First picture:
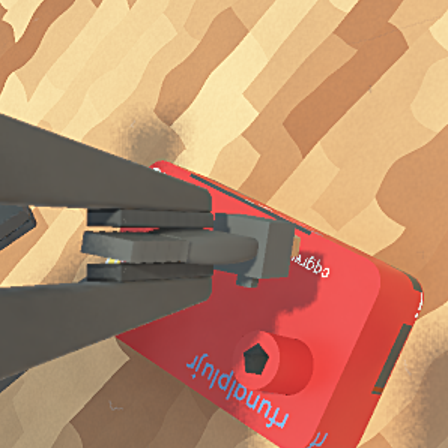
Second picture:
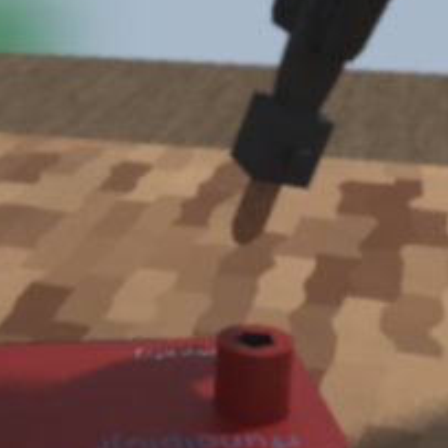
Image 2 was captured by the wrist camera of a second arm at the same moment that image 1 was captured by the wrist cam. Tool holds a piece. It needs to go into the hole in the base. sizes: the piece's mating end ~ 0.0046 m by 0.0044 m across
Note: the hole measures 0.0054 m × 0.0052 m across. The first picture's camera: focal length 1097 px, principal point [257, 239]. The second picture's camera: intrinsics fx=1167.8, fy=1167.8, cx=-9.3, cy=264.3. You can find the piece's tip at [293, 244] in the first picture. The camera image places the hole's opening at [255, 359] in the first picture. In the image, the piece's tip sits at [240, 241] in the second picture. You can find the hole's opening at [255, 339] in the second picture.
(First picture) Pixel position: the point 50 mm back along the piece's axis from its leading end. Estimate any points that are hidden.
[129, 246]
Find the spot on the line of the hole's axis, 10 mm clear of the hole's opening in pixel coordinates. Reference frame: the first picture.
[217, 352]
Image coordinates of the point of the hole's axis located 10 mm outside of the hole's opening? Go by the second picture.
[259, 266]
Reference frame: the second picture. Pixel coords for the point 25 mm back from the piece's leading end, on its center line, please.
[306, 77]
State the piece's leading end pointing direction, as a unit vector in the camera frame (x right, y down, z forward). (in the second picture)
[-0.26, 0.86, 0.44]
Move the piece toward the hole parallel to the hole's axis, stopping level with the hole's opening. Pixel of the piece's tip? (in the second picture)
[238, 280]
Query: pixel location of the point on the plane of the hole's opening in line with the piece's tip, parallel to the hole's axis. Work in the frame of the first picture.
[314, 252]
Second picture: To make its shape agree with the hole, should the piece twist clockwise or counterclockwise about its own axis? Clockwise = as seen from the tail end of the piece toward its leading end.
clockwise
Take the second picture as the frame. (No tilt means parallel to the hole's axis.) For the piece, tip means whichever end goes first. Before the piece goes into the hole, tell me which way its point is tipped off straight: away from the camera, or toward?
Away
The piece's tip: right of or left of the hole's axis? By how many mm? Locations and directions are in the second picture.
left, 2.7 mm
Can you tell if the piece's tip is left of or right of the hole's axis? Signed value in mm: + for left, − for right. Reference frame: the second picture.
2.7
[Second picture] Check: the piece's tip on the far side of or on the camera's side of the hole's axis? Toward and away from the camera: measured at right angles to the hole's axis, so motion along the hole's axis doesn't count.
far side
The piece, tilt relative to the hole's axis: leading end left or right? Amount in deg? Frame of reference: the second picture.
left, 17.4 deg
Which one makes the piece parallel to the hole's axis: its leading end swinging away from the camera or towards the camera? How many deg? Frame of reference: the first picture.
towards, 15.1 deg
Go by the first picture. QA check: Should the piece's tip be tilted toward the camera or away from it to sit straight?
The tip should be tilted 15.1° toward the camera.
